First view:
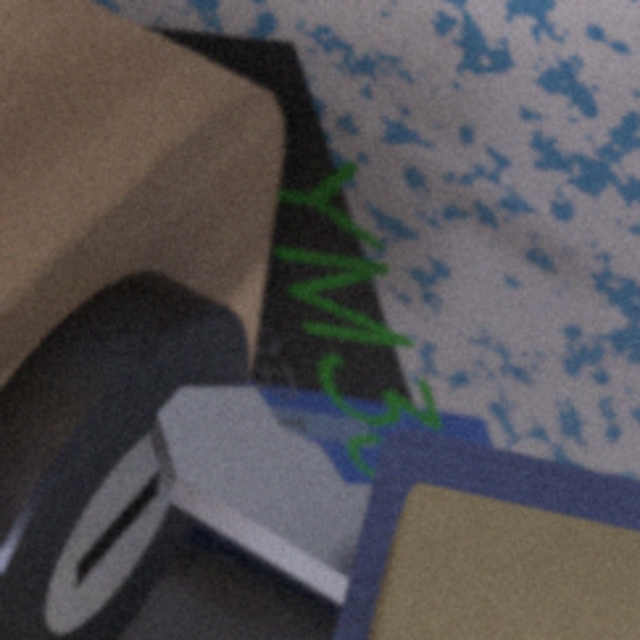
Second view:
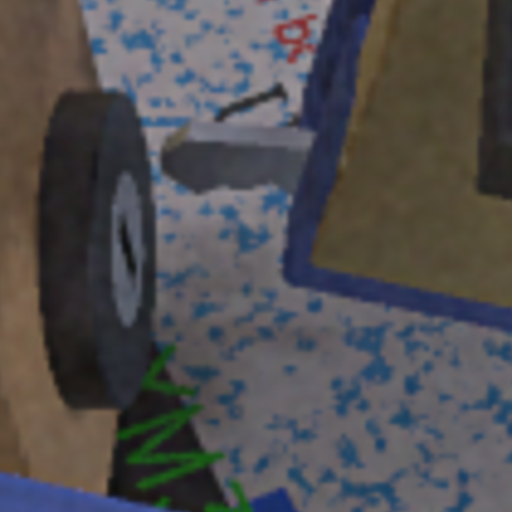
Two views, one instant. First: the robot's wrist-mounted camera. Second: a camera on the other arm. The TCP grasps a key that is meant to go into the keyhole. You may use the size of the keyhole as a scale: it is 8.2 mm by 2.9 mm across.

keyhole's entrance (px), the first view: (118, 527)
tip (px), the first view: (166, 413)
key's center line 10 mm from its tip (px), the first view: (326, 509)
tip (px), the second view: (163, 156)
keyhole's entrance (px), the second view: (126, 249)
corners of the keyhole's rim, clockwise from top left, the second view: (121, 207), (136, 266), (132, 290), (117, 232)
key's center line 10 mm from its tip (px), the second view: (269, 164)
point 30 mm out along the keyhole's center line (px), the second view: (460, 249)
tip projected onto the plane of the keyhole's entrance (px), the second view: (143, 156)
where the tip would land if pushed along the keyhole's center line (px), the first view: (134, 397)
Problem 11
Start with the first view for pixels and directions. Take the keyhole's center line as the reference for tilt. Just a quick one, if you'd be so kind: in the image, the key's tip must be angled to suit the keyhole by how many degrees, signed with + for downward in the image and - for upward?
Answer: +4°
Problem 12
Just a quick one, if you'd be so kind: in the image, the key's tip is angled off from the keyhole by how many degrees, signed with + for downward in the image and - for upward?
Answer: -4°
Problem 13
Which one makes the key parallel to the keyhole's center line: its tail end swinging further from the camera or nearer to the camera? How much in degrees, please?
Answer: 5° nearer
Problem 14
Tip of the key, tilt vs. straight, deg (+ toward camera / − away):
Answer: 5°
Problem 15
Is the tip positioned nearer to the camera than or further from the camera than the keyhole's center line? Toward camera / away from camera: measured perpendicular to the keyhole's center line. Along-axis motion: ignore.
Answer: nearer
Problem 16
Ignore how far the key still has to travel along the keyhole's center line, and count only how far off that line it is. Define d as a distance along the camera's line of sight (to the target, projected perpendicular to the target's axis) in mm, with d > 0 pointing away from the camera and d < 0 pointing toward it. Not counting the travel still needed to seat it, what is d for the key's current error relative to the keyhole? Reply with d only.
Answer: -9
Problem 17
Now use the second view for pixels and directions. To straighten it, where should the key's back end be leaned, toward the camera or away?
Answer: It should be leaned away from the camera.
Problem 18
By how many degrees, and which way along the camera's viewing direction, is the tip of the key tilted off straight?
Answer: 5° away from the camera
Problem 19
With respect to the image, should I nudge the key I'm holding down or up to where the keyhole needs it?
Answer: down
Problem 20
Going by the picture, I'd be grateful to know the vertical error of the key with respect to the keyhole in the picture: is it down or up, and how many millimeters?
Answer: Up, 8 mm
